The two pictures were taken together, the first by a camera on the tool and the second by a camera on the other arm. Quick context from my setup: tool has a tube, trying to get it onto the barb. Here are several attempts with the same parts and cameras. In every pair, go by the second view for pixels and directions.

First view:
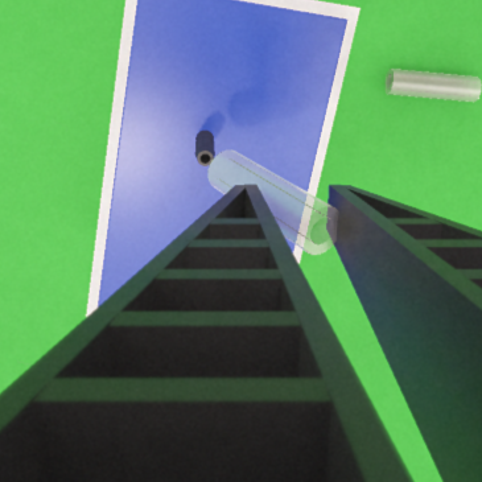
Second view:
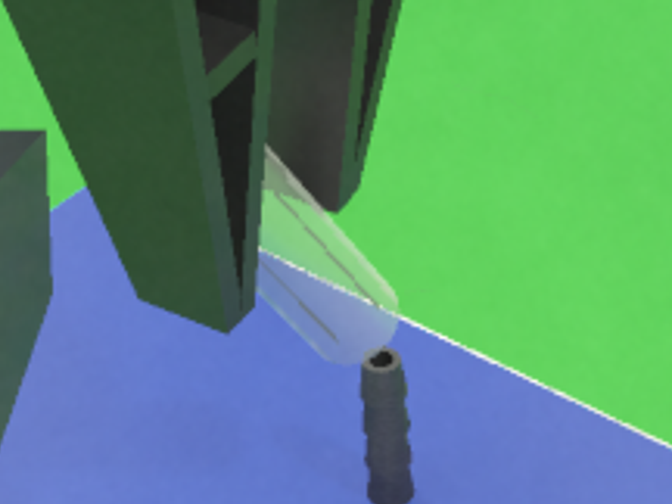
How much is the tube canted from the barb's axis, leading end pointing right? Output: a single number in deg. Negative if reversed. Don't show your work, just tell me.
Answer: 19
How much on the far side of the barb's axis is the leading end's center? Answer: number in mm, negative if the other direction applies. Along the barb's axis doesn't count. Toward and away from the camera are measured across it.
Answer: -3.7
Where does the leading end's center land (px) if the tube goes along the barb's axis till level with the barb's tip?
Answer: (359, 386)

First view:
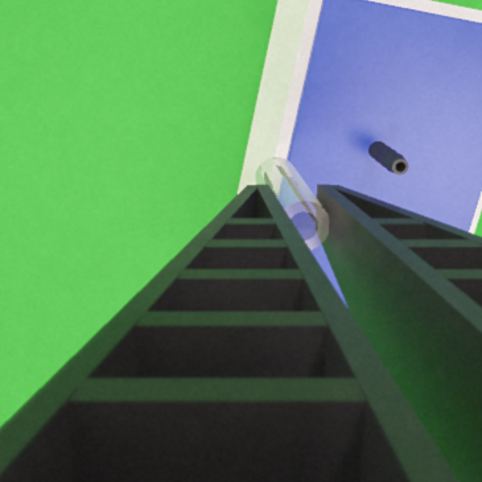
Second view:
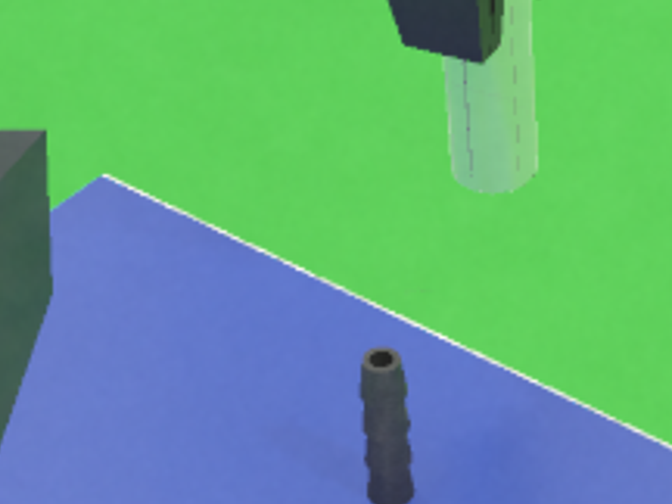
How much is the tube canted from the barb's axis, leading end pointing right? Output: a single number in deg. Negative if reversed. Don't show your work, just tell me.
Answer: 1
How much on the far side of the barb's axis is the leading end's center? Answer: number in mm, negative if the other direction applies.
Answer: 26.1
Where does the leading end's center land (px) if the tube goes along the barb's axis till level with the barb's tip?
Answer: (495, 190)

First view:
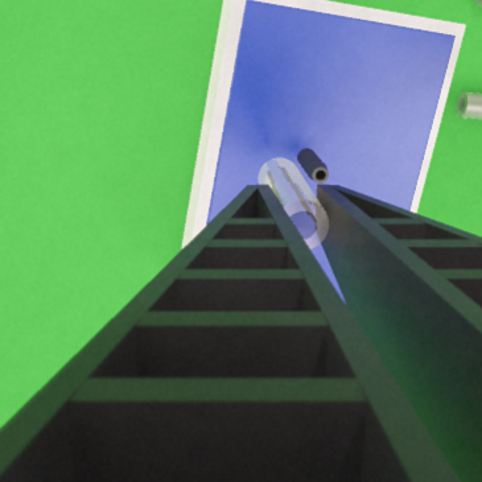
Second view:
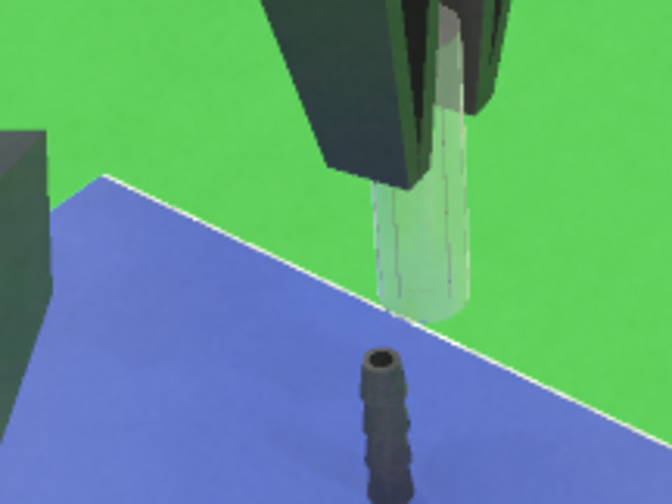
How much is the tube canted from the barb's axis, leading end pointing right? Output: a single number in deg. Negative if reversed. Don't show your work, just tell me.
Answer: 0
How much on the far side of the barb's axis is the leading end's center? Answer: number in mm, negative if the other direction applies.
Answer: 8.3
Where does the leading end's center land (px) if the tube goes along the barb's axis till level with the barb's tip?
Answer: (425, 300)

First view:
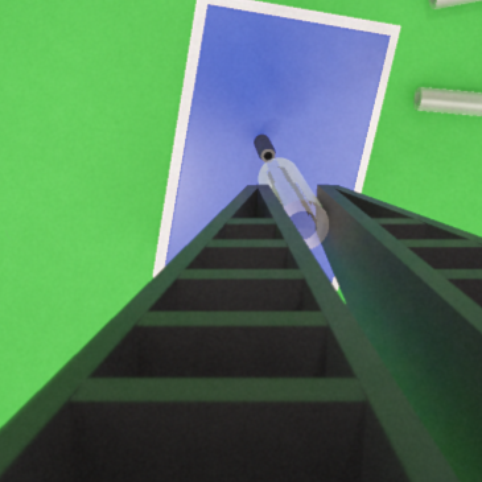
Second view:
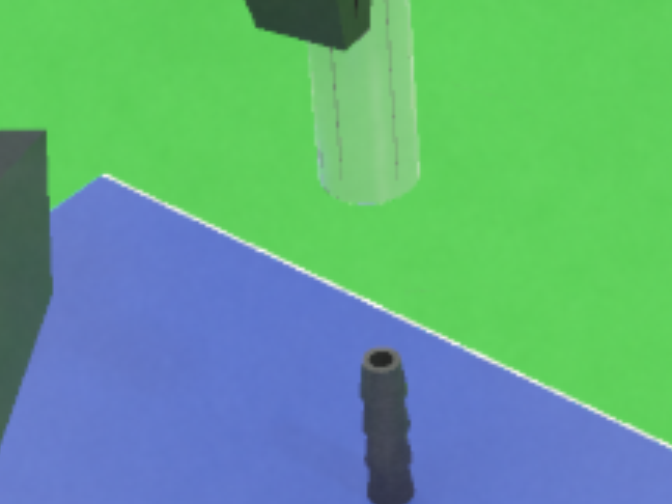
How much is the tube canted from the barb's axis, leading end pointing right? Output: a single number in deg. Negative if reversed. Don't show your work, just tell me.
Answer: 0
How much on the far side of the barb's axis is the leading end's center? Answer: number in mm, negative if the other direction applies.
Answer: -0.1
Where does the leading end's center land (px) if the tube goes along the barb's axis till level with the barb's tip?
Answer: (382, 359)

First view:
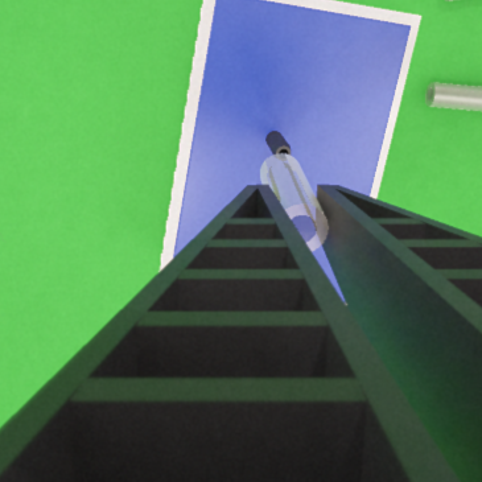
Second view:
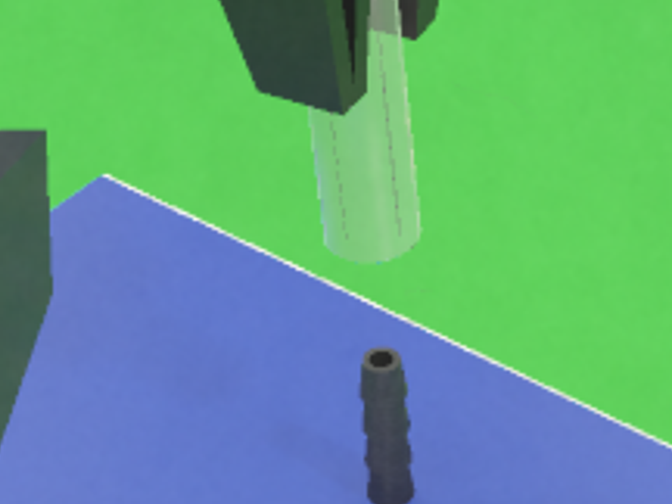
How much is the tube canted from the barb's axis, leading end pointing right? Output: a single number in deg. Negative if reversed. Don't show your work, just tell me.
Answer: 2
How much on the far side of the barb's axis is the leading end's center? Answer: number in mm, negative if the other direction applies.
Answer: 2.9
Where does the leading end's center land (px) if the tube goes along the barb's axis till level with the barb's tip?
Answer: (380, 339)
